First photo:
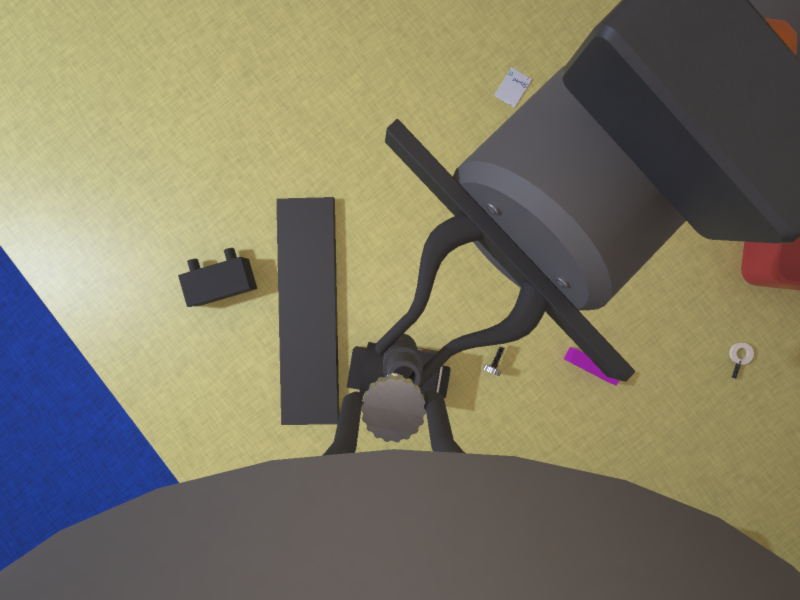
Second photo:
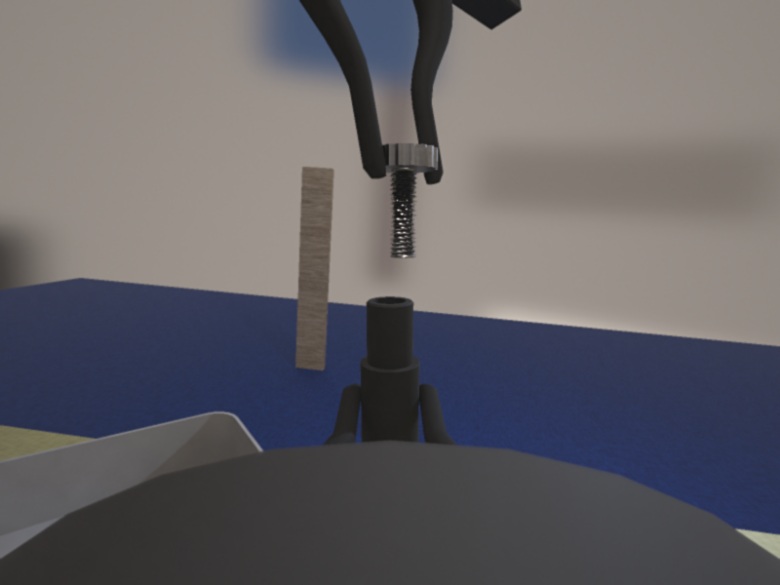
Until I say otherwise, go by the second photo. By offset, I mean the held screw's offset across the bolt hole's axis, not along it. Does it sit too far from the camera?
Yes.

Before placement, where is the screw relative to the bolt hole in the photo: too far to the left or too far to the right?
It's too far to the right.
